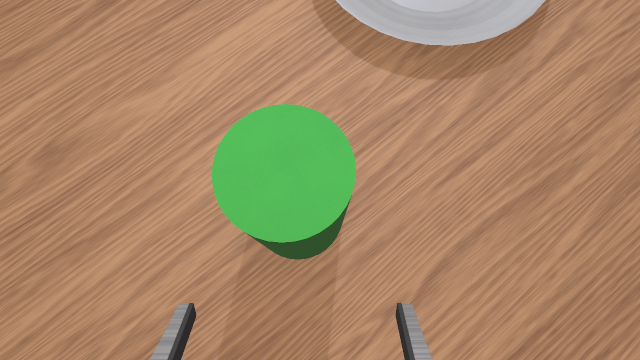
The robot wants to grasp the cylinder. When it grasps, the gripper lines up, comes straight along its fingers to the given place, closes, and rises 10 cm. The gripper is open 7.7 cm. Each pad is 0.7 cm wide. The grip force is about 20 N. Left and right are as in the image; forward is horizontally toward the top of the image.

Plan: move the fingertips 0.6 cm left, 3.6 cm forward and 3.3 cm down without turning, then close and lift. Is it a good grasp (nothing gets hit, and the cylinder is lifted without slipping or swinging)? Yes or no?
No
